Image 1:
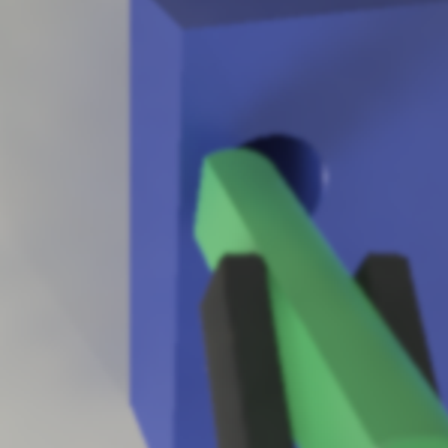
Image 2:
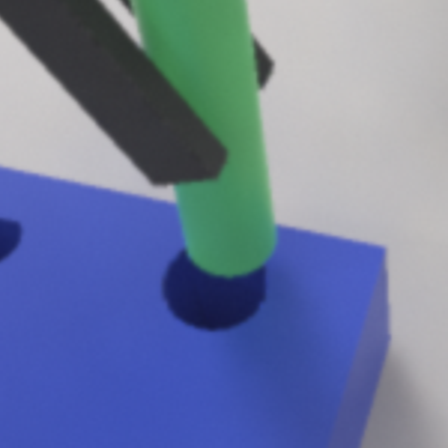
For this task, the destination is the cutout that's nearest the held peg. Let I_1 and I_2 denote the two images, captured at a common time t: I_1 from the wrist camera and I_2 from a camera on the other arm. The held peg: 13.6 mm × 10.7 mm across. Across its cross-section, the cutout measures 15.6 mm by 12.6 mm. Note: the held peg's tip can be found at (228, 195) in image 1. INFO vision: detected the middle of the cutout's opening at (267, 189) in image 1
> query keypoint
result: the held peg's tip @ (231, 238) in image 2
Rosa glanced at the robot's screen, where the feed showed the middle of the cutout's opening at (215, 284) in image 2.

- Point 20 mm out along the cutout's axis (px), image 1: (319, 250)
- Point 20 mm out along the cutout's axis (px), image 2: (196, 212)
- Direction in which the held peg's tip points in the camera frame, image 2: [-0.01, 0.47, 0.89]
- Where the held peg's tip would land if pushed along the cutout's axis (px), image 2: (234, 249)
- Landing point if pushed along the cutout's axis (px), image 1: (221, 187)
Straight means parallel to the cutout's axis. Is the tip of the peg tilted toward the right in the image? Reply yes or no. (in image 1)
yes
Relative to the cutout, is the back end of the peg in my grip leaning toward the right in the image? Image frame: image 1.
No
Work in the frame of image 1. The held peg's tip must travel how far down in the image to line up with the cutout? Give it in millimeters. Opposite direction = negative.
0
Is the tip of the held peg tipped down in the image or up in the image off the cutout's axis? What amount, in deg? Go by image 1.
0 degrees
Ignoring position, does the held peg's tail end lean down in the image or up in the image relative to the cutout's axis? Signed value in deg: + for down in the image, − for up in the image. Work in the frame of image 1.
0
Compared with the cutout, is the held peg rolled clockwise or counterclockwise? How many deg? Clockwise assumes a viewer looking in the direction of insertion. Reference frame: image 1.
Clockwise, 5 degrees
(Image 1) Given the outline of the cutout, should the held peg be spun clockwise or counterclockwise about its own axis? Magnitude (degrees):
Counterclockwise, 5 degrees
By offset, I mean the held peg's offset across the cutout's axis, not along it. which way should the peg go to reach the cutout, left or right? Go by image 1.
right
